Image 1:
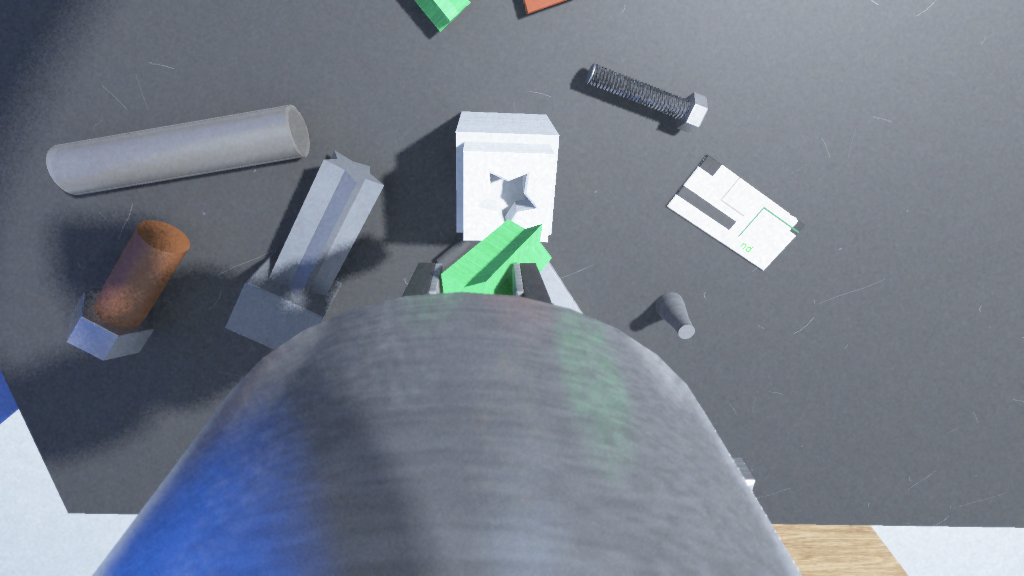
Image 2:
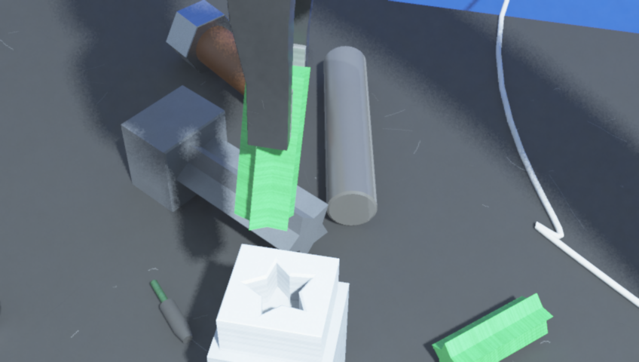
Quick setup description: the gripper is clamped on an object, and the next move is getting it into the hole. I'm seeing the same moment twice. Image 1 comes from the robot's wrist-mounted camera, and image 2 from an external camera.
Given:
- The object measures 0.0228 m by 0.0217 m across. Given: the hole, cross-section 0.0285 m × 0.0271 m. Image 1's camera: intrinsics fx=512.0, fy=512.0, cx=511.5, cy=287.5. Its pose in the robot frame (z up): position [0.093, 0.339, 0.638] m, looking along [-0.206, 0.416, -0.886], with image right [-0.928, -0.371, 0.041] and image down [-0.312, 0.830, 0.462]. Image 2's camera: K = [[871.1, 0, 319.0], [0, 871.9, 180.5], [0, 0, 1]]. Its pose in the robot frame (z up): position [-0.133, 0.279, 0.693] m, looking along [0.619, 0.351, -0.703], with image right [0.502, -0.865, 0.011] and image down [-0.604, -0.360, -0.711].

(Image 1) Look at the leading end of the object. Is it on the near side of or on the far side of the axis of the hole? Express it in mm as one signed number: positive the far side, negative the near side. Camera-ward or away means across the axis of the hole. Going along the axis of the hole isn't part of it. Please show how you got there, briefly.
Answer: Image 1: tip at (524, 244), hole at (507, 199)
Image 2: tip at (265, 218), hole at (279, 287)
Let g be the gap along the axis, d the offset away from image 1's camera, and s the offset to the right in image 1
s ≈ 4.7 mm
In image 1 it looks 18.5 mm out along the axis: 0.3 g + 0.95 d - 0.03 s = 18.5
In image 2 it looks 26.2 mm out along the axis: 0.62 g + 0.06 d - 0.78 s = 26.2
Solving: g = 47.7 mm, d = 4.5 mm
Answer: +4.5
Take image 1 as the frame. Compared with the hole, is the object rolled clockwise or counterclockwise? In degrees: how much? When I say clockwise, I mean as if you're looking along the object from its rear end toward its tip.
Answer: Counterclockwise, 1°
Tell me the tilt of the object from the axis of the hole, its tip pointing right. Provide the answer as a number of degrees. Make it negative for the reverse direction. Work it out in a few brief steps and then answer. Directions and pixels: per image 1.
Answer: Tip at (524, 244)
30 mm back along its center line: (497, 272)
If it were straight, that would be at (529, 278)
The difference has a component of 31.0 px left
At about 2.9 px/mm, that's 31.0 / 2.9 = 10.7 mm
Its rear end leans asin(10.7 / 30) = 21° that way, so its tip points right
Answer: +21
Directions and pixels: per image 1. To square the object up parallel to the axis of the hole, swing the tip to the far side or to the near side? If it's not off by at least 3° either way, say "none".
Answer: Near side
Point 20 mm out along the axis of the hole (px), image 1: (508, 213)
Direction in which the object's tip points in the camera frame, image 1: [0.33, -0.39, 0.86]
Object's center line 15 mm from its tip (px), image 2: (268, 182)
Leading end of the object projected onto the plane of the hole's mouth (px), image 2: (268, 296)
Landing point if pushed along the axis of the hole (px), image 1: (518, 206)
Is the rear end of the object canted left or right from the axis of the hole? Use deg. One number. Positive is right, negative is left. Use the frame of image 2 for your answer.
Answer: +7
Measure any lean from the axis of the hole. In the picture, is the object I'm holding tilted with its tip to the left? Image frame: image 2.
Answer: Yes
